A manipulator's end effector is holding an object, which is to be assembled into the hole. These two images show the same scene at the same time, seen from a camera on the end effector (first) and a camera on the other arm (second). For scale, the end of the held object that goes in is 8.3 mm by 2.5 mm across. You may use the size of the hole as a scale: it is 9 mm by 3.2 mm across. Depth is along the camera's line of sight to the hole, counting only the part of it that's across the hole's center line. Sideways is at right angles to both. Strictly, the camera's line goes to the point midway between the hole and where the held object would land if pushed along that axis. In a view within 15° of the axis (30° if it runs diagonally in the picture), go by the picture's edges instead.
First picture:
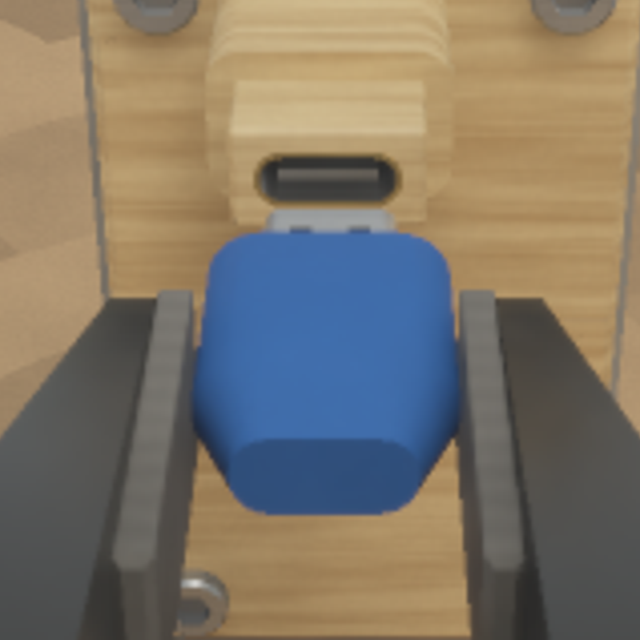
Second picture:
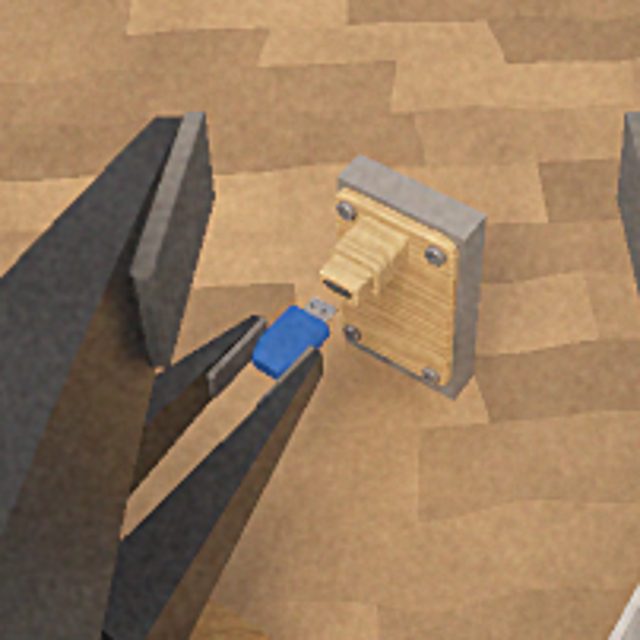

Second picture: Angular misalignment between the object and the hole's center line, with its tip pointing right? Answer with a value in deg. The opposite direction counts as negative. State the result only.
0

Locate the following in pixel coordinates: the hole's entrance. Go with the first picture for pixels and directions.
(328, 179)

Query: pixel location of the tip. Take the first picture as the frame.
(330, 224)

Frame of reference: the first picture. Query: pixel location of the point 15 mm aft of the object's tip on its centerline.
(327, 350)

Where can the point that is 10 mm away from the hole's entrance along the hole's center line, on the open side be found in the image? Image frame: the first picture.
(325, 253)

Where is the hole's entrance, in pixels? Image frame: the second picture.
(337, 289)

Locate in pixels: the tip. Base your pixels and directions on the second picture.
(325, 303)

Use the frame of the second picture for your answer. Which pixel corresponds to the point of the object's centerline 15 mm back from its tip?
(292, 339)

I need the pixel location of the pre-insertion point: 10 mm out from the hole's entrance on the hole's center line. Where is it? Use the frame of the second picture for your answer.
(316, 312)

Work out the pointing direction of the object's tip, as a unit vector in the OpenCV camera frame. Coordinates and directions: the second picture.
[0.54, -0.57, 0.62]

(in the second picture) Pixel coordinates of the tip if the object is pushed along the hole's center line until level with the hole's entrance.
(338, 289)

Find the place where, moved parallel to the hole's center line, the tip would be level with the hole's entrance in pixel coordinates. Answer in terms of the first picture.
(331, 180)

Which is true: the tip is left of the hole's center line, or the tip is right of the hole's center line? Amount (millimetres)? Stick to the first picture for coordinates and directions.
0.3 mm right
